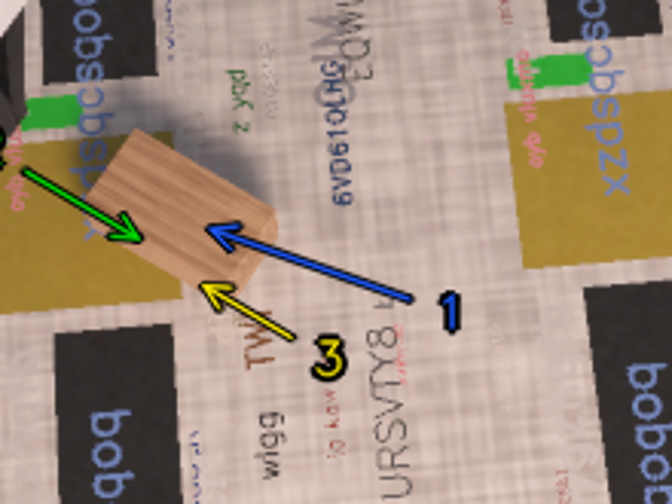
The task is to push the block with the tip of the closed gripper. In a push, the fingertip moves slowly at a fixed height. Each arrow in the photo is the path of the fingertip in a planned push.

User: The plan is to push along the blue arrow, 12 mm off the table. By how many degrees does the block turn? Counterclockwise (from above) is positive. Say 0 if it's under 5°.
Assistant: 0

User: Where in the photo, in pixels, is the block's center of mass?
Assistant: [182, 218]

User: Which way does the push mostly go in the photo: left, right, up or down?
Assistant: left
